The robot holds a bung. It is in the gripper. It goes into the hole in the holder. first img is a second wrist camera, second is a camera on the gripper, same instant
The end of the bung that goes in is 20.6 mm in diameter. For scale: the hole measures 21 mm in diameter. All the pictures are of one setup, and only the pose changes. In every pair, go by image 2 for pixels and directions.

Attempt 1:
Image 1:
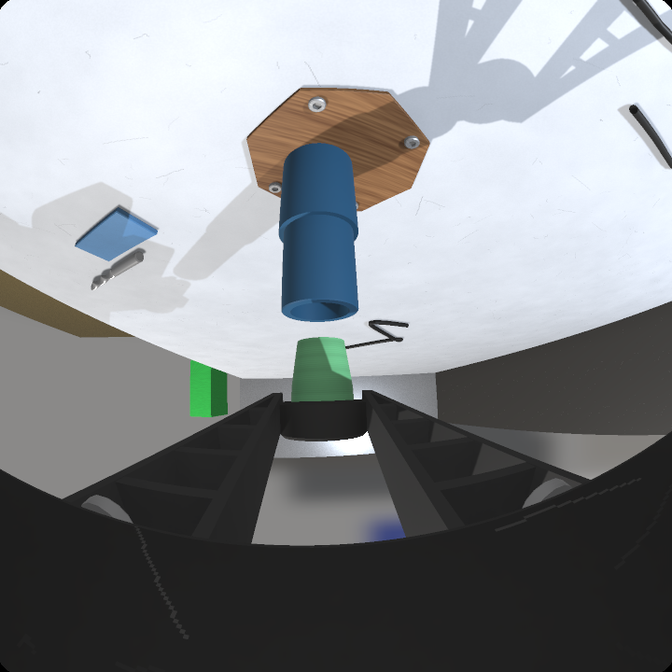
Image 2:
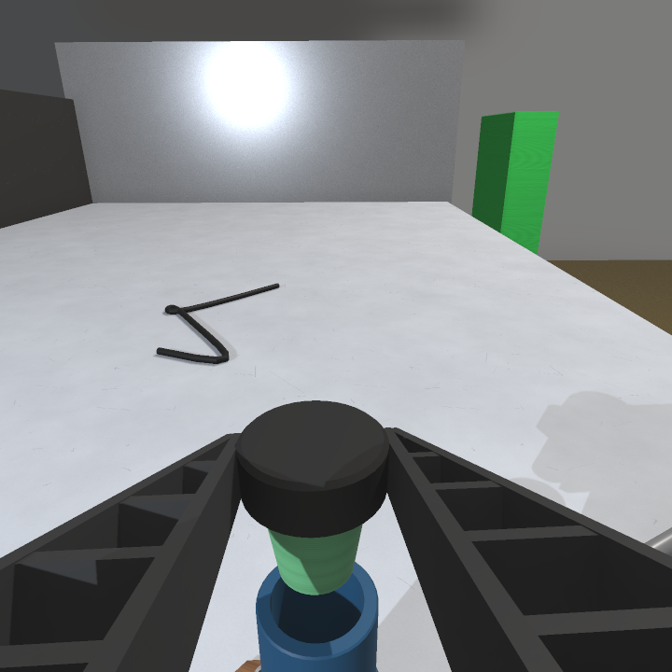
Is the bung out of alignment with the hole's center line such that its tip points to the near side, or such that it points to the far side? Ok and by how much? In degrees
0°
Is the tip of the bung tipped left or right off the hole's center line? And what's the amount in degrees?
0°
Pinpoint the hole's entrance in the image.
(317, 598)
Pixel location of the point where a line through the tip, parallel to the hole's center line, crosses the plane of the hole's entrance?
(317, 598)

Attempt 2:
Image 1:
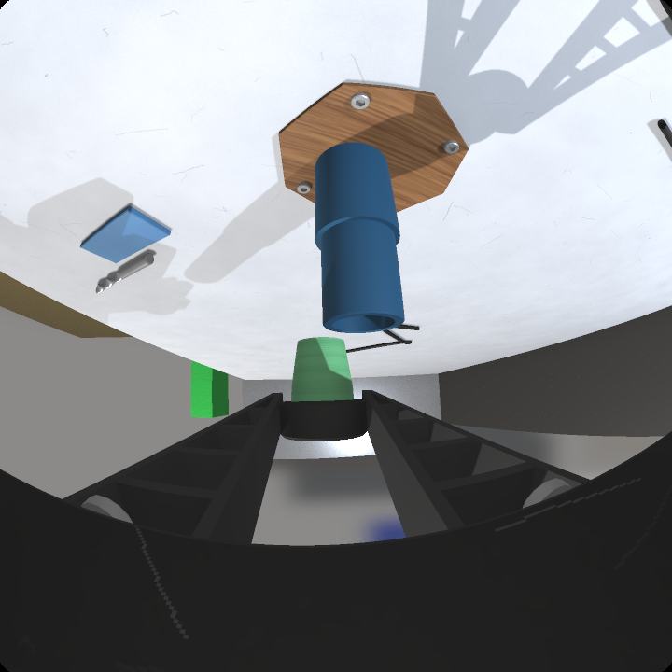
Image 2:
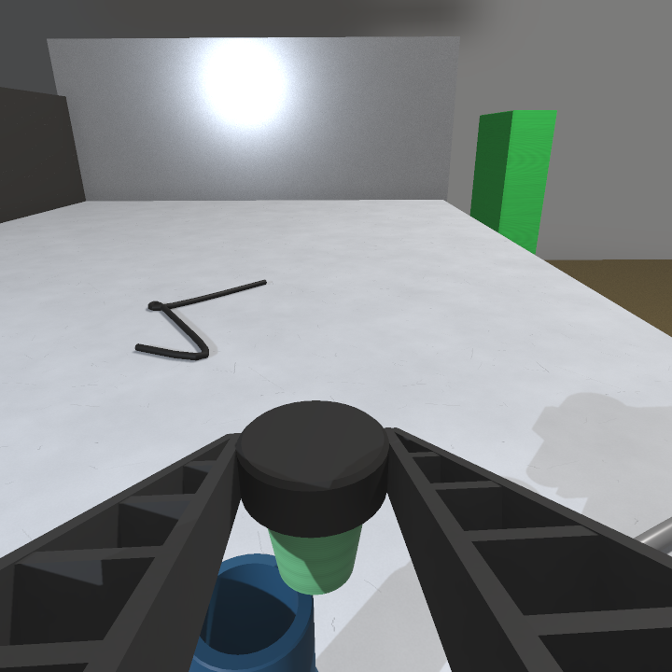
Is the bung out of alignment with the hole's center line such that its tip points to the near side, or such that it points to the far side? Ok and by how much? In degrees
0°
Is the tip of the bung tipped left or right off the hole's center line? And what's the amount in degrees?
0°
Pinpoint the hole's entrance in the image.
(247, 604)
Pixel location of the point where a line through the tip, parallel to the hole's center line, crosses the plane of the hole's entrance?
(316, 577)

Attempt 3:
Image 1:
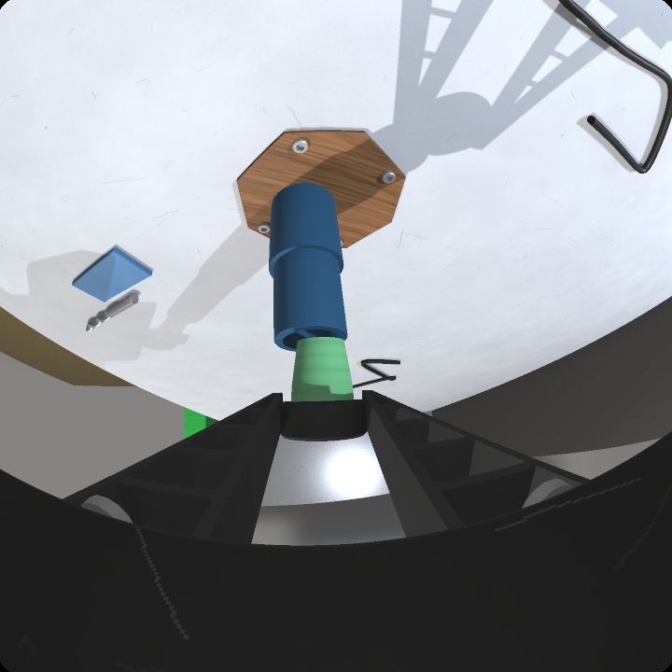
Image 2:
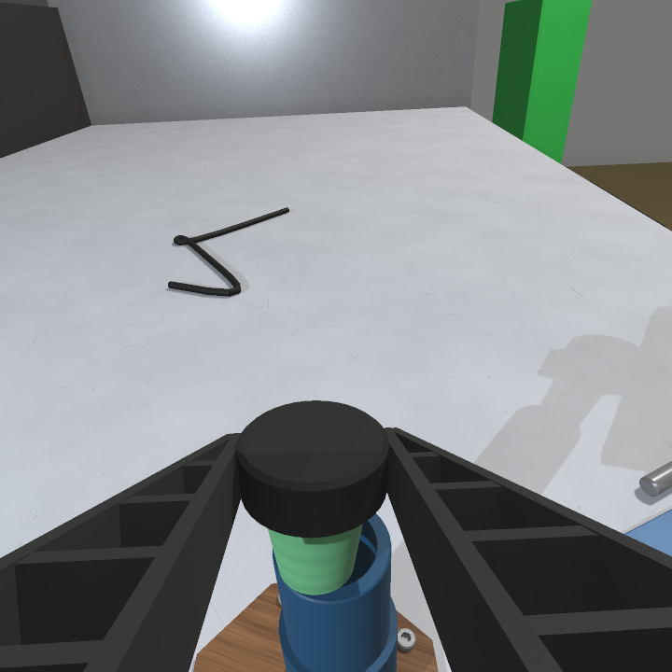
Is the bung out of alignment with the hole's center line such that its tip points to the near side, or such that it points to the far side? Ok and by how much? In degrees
9° to the near side
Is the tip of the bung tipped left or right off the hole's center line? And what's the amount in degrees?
3° left
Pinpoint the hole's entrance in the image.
(331, 544)
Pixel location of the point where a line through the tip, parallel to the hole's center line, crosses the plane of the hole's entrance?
(317, 571)
